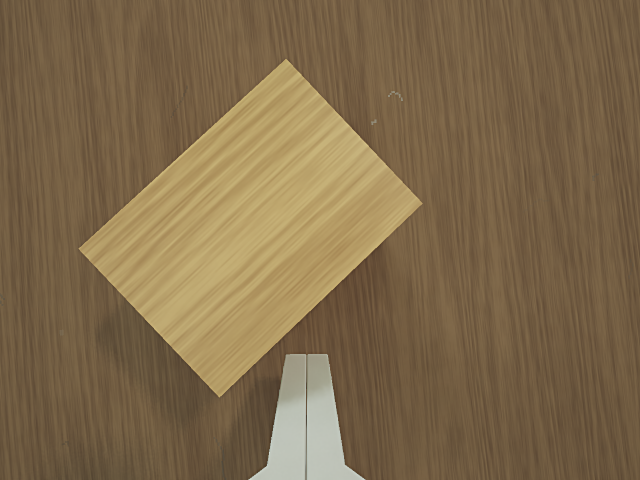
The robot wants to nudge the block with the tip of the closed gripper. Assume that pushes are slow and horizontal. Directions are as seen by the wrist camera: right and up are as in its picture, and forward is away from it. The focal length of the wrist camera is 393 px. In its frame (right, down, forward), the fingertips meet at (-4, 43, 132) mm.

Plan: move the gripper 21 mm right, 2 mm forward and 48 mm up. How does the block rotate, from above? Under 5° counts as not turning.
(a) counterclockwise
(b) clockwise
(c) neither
a
